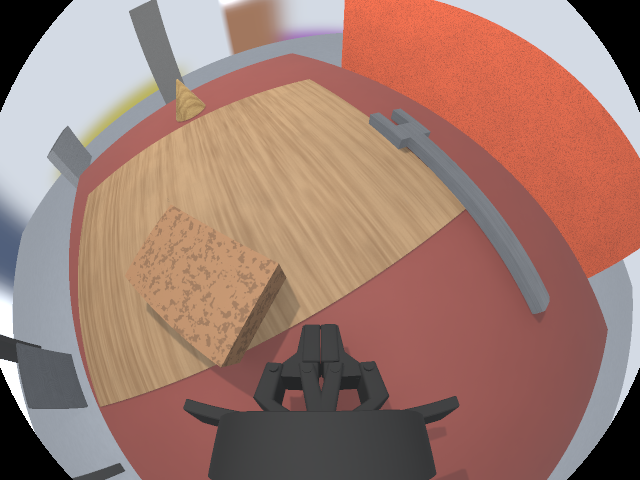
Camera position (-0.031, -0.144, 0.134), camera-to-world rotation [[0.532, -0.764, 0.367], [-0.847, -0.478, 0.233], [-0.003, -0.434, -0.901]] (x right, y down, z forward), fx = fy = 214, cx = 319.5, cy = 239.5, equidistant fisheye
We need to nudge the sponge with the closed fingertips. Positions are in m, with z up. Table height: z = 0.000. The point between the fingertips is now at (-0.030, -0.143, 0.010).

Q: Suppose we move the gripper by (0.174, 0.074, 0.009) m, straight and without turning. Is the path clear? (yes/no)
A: yes
